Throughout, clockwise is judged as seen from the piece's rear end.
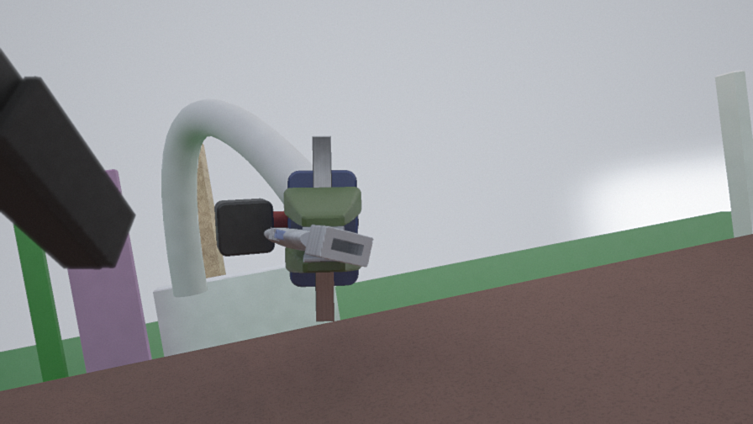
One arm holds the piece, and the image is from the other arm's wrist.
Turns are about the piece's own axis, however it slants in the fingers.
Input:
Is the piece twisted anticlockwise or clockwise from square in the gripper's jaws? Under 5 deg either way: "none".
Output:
anticlockwise

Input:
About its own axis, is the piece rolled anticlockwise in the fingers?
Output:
yes

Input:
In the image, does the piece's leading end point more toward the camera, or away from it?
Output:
toward
